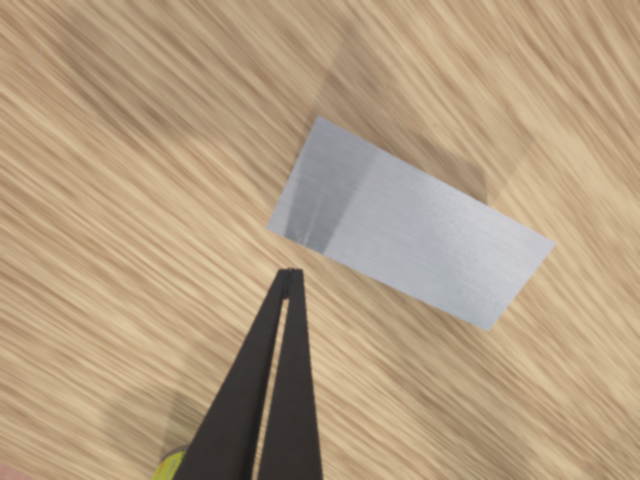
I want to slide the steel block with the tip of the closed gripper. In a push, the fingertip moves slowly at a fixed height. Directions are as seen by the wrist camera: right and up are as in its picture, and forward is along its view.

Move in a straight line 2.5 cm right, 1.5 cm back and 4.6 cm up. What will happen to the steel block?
It slides, and turns clockwise by about 40° (seen from above).
